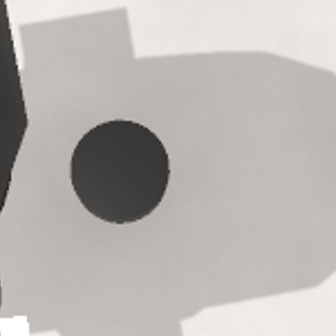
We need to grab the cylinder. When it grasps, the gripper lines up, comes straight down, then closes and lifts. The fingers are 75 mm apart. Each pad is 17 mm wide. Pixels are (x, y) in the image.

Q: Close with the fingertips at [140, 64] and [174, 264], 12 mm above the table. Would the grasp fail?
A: No
